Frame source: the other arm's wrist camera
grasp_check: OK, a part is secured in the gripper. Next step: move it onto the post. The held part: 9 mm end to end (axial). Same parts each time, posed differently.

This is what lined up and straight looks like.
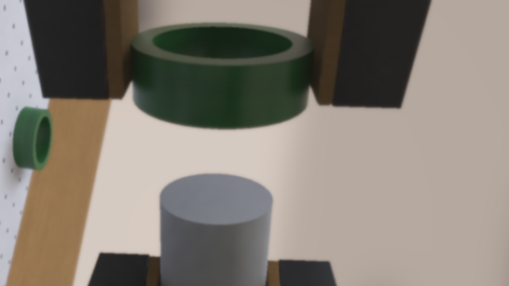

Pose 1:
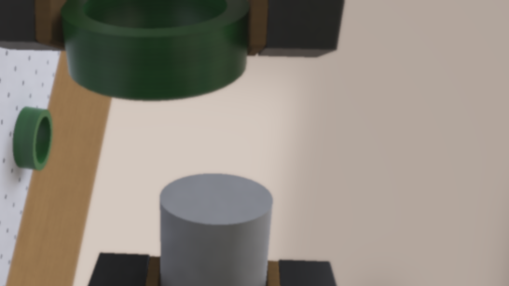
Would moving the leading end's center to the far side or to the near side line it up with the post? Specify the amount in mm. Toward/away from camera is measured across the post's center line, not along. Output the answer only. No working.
1 mm to the near side
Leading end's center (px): [157, 64]

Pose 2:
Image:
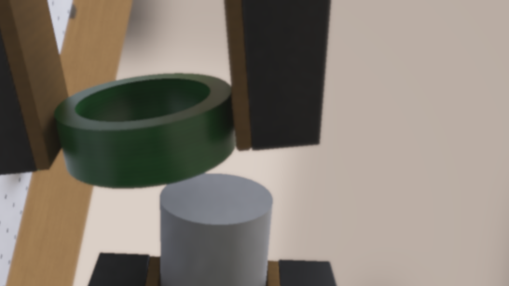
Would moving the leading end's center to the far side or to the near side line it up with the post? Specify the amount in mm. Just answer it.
2 mm to the far side
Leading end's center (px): [151, 152]

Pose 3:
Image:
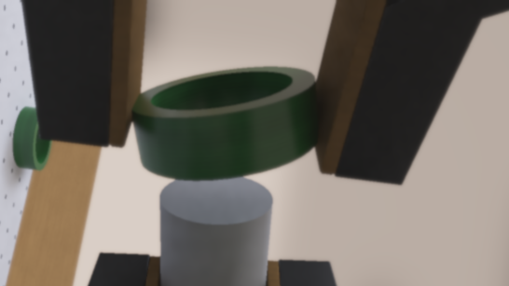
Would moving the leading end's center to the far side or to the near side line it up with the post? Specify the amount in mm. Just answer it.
6 mm to the far side
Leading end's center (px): [228, 147]

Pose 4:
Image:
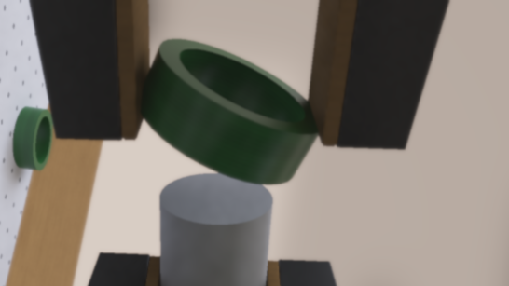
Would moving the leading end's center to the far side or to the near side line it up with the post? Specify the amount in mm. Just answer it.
2 mm to the far side
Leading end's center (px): [217, 134]

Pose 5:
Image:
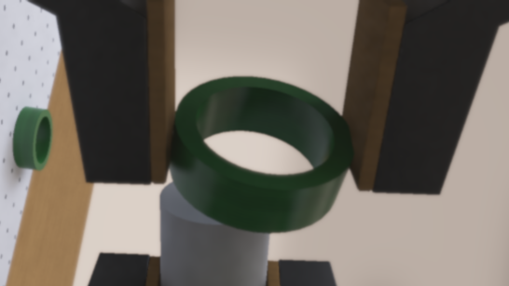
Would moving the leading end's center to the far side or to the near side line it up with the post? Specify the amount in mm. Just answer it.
4 mm to the far side
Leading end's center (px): [253, 172]

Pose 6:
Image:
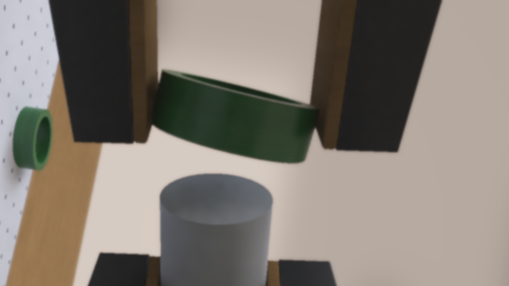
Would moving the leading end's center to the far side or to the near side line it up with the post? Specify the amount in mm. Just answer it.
5 mm to the near side
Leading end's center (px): [227, 141]

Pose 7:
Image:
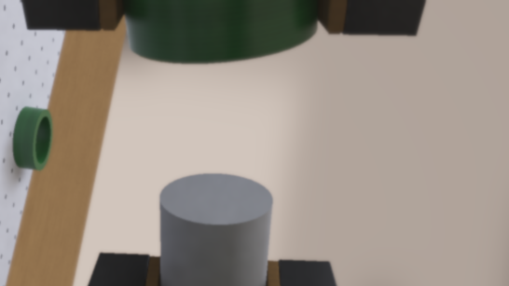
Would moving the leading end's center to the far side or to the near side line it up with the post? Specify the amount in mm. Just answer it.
2 mm to the far side
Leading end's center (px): [222, 36]
